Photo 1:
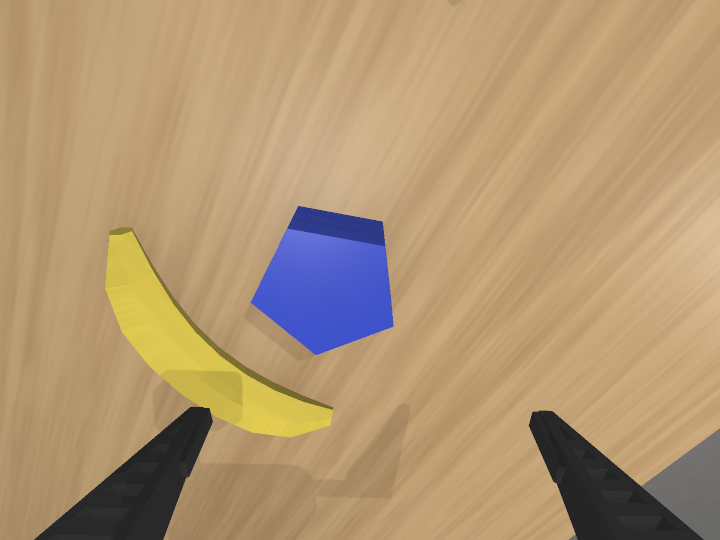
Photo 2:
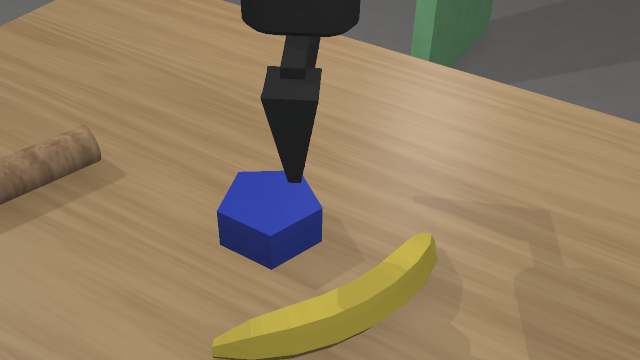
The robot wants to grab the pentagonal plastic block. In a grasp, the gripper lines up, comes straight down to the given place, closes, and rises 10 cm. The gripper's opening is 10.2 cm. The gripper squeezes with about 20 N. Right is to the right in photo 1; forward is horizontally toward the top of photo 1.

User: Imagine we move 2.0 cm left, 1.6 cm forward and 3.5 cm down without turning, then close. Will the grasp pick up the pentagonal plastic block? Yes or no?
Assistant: No

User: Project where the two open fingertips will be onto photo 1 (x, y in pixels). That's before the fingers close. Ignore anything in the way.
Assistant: (183, 311) and (451, 313)
